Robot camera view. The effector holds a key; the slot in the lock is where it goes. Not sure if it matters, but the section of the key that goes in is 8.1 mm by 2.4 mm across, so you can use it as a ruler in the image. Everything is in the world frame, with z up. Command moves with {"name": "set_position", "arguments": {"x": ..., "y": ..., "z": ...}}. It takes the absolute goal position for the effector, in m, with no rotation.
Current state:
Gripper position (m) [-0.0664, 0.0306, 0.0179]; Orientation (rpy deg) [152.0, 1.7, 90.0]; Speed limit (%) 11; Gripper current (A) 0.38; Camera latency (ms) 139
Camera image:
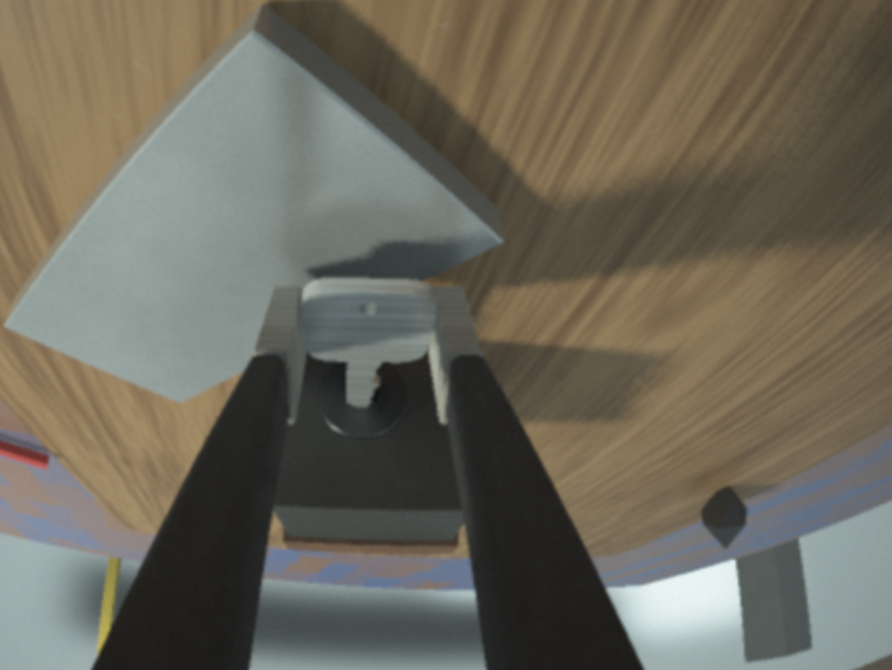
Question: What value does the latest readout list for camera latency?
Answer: 139 ms
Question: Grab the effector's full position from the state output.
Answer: [-0.0664, 0.0306, 0.0179]
